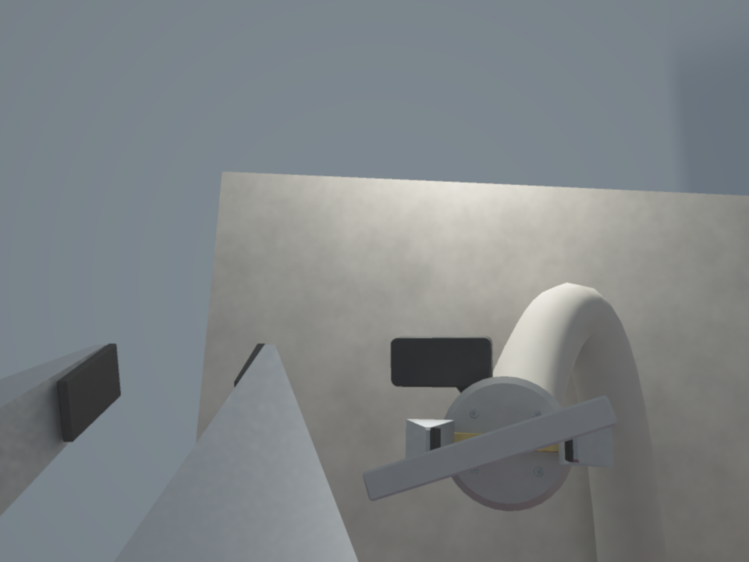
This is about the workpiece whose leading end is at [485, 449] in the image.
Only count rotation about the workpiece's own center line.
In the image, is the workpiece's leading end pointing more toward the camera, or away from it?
toward
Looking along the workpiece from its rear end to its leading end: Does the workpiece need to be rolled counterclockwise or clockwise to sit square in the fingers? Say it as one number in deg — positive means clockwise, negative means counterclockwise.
-19
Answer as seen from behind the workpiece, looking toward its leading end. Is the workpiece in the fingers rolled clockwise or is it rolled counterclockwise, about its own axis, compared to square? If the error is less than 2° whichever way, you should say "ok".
clockwise
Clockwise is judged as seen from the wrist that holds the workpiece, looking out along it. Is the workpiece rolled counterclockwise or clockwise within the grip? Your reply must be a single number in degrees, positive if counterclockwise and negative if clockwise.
-19
